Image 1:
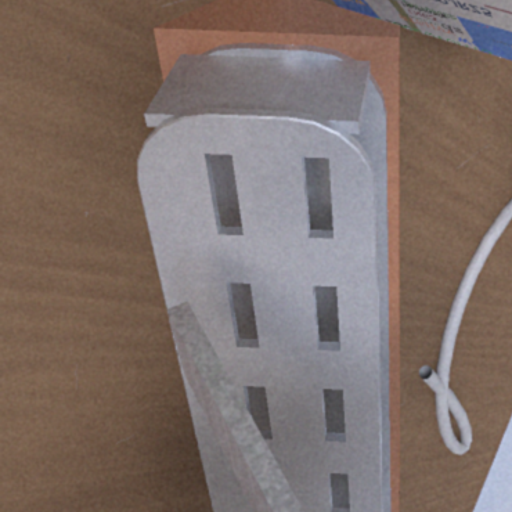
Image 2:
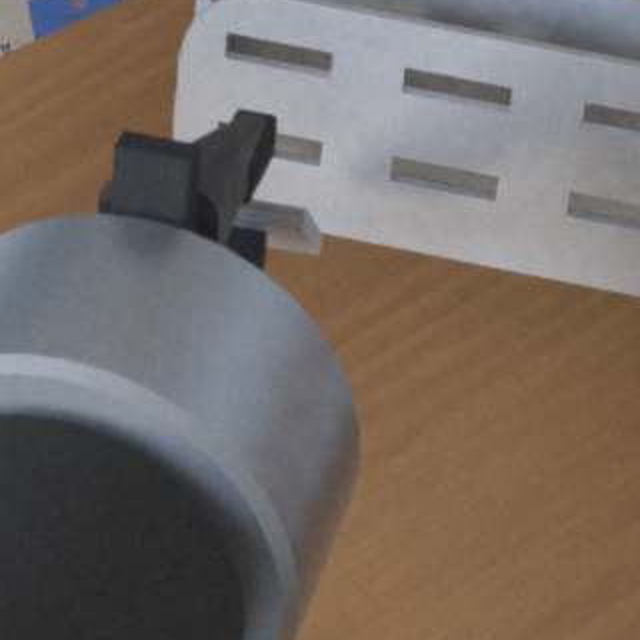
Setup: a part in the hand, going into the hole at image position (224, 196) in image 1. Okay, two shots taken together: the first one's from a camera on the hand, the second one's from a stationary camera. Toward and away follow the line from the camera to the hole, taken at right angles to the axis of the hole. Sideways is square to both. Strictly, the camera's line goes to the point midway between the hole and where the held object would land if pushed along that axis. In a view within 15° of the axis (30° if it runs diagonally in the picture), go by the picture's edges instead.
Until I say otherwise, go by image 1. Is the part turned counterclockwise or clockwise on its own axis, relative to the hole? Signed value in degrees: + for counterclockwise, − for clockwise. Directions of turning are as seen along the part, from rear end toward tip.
1
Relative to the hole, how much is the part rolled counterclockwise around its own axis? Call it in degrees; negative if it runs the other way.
1
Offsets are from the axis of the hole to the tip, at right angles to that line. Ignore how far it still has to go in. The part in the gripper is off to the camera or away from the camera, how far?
Away from the camera, 7.8 mm.
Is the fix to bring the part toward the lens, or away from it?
Toward the lens, 7.8 mm.
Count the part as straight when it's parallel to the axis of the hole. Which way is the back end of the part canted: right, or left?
It's canted right.
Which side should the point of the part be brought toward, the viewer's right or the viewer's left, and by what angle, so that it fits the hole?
The viewer's right, 34°
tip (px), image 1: (185, 339)
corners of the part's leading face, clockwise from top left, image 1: (166, 308), (186, 300), (203, 366), (184, 374)
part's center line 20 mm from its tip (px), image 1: (227, 417)
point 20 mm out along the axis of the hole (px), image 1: (200, 256)
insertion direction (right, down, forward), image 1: [0.02, -0.59, 0.81]
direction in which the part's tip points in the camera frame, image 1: [-0.55, -0.57, 0.61]
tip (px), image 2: (270, 237)
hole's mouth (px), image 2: (269, 143)
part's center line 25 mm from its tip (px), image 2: (263, 229)
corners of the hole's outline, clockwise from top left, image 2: (218, 121), (322, 142), (320, 166), (216, 145)
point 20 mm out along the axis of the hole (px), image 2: (245, 191)
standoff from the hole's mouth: 34.1 mm
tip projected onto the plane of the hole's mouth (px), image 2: (309, 153)
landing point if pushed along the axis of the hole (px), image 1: (227, 226)
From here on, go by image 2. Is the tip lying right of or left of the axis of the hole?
right
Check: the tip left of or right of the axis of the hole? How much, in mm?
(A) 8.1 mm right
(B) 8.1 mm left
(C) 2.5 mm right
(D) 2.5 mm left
A
